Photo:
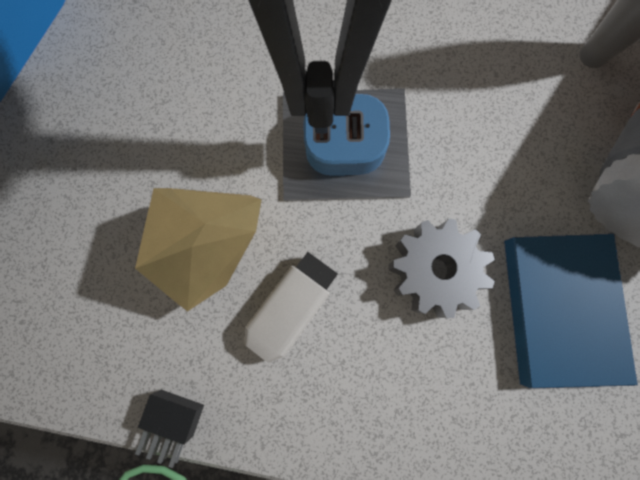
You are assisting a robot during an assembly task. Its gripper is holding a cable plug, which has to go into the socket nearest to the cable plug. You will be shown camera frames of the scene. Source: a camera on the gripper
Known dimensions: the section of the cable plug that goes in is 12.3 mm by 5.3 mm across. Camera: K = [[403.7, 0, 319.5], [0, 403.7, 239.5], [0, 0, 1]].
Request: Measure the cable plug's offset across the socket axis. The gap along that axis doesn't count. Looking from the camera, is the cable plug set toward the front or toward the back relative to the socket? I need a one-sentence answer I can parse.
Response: It is set toward the front.
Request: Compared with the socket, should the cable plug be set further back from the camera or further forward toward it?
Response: Further back
